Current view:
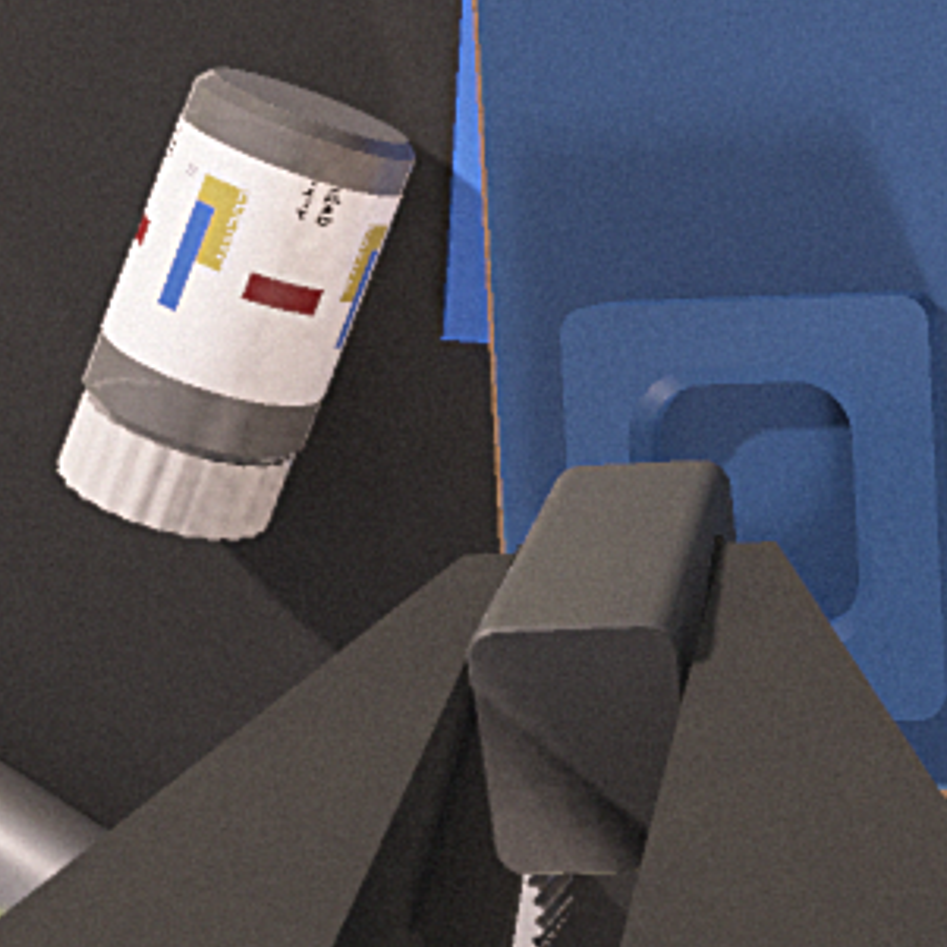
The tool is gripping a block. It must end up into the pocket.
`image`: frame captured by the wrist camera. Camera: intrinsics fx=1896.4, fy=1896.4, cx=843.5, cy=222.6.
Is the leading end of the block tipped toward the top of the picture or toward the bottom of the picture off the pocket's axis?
up

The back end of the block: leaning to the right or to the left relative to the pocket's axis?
right

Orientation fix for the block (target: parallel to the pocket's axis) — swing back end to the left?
yes

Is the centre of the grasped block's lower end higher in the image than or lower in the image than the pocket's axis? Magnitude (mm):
2.0 mm higher

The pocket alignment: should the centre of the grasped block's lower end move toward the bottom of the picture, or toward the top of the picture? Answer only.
down

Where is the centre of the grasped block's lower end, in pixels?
(652, 569)

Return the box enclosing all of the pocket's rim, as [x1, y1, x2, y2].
[642, 382, 858, 637]

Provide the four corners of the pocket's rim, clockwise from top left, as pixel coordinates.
(642, 388), (846, 382), (858, 636), (655, 637)

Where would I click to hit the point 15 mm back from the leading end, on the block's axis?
(617, 663)

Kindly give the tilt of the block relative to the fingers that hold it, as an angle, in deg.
15.5

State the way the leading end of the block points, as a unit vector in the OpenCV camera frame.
[0.07, -0.26, 0.96]

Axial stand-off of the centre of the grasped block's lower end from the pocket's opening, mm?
36.6 mm

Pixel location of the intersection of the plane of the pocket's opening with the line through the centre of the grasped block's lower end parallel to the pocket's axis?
(757, 491)

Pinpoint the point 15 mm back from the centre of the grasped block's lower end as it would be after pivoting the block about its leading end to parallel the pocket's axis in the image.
(592, 613)

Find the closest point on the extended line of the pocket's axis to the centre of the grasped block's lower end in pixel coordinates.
(643, 594)
